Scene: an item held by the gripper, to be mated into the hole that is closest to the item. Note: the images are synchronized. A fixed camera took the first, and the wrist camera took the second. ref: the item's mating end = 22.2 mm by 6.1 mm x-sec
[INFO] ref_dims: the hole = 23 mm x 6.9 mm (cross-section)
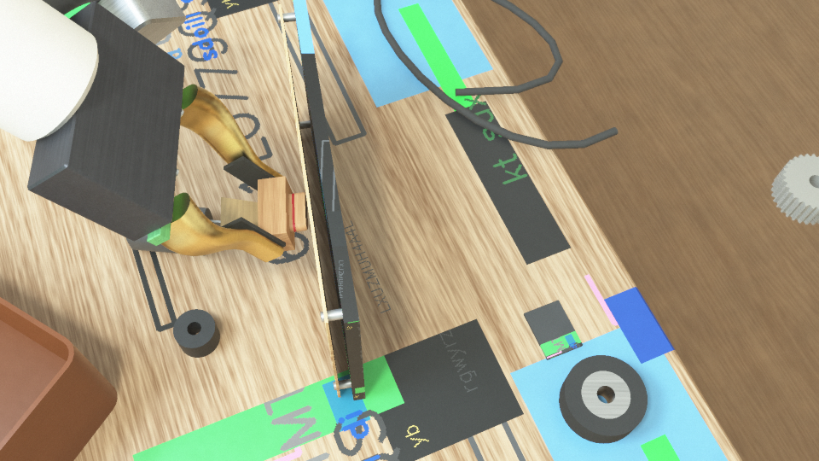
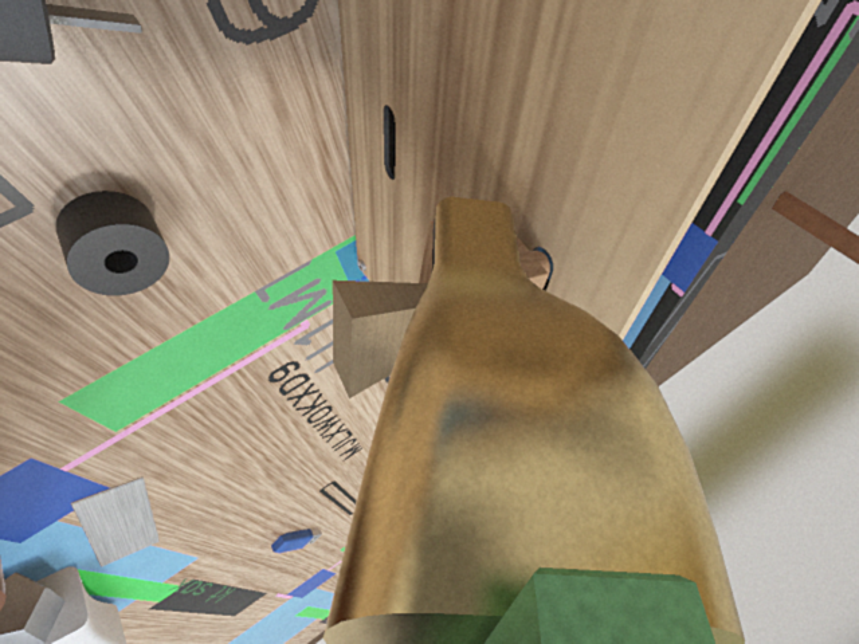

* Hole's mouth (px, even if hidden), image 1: (308, 210)
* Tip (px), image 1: (306, 210)
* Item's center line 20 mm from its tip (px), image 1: (268, 215)
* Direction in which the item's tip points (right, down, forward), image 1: [0.99, -0.12, -0.04]
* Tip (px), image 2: (530, 290)
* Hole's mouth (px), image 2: (534, 287)
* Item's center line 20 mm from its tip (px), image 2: (452, 312)
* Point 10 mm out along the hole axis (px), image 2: (499, 304)
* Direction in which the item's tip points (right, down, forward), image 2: [0.88, -0.25, 0.40]
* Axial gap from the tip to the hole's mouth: 1.3 mm
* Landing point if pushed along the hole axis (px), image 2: (535, 288)
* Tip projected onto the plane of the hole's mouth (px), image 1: (308, 210)
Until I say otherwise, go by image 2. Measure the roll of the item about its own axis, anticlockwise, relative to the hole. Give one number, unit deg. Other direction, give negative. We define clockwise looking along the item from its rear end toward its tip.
0
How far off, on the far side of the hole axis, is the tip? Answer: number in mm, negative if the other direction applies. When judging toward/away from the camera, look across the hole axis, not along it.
-0.1
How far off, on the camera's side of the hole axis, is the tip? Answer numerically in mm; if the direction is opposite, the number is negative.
+0.1
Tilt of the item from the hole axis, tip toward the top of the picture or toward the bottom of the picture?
Down
